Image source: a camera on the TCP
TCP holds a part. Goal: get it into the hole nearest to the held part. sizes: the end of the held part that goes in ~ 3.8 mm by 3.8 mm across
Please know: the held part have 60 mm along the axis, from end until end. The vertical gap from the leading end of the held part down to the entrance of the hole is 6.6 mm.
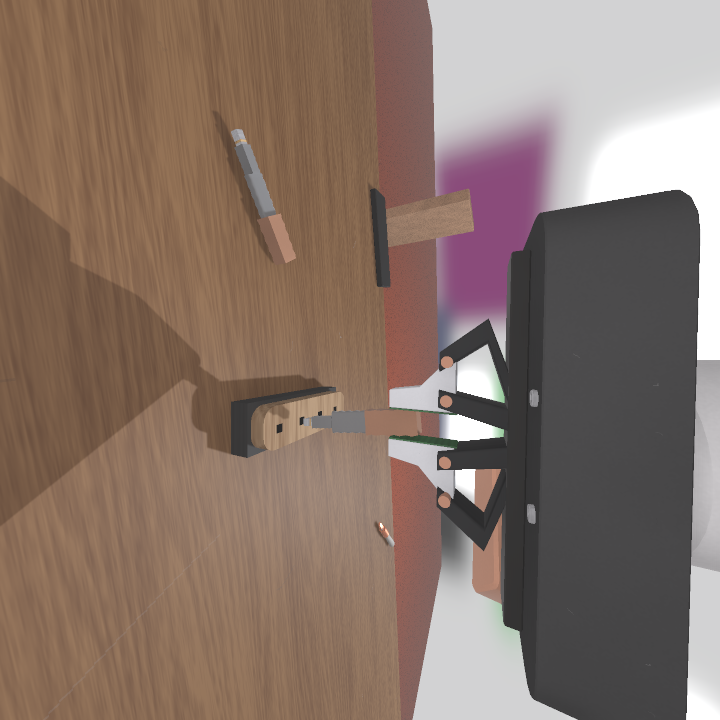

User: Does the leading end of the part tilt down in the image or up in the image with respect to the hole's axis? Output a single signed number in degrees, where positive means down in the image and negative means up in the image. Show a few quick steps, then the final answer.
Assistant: Leading end at x=305, y=421
50 mm back along its center line: x=395, y=421
If it were straight, that would be at x=396, y=433
The difference has a component of 11.8 px up in the image
At about 2.3 px/mm, that's 11.8 / 2.3 = 5.1 mm
Its rear end leans asin(5.1 / 50) = 6° that way, so its leading end points down in the image
=> +6

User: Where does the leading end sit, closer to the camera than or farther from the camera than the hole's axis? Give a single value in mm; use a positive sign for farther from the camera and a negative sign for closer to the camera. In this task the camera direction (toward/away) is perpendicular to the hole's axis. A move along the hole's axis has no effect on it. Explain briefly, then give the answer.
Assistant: Leading end at x=305, y=421, hole at x=302, y=420
Gap along the axis ≈ 6.6 mm
Pushed straight in, it lands at x=295, y=420
Its miss has a component of 6.1 px closer to the camera
Scale that way ≈ 1.15 px/mm
Offset = 6.1 / 1.15 = 5.3 mm
=> -5.3

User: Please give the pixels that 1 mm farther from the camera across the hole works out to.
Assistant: 1.1

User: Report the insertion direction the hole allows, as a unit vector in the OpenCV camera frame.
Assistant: [-0.91, 0.00, 0.42]
